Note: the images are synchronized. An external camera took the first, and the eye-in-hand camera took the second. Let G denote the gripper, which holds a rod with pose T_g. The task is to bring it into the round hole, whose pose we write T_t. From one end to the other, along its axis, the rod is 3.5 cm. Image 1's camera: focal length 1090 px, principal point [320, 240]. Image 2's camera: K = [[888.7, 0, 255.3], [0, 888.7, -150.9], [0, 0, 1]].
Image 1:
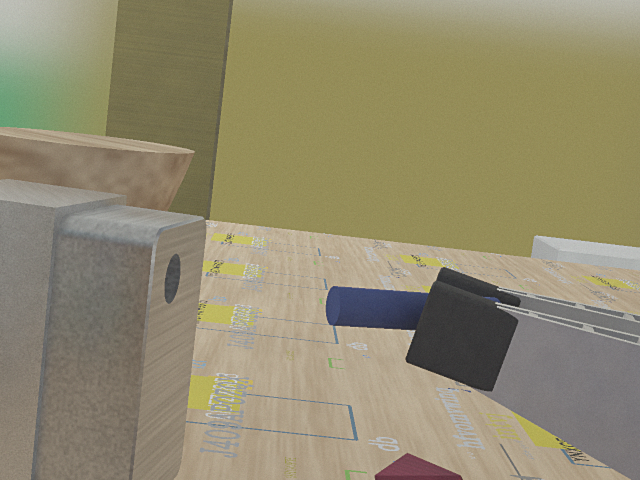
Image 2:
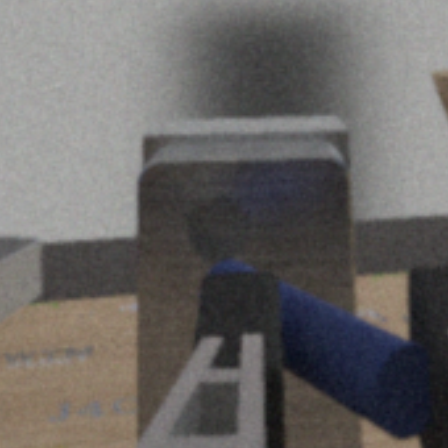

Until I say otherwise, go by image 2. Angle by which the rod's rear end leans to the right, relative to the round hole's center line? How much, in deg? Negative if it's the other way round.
30
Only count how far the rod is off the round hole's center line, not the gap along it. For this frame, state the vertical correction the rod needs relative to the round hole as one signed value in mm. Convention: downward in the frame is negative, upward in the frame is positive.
+1.0 mm
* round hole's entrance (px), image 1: [172, 278]
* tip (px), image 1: [332, 305]
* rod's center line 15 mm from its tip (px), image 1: [404, 310]
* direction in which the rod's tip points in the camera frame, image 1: [-0.93, -0.08, -0.35]
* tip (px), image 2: [227, 293]
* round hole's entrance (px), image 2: [217, 229]
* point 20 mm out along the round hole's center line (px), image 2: [209, 261]
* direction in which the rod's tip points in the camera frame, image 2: [-0.49, 0.18, 0.85]
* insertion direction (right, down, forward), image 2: [0.01, 0.20, 0.98]
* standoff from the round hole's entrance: 31.1 mm
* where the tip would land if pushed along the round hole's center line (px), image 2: [235, 235]
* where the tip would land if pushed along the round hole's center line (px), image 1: [176, 282]
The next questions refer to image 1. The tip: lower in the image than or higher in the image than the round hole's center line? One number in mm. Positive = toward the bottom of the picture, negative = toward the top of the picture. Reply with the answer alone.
0.5
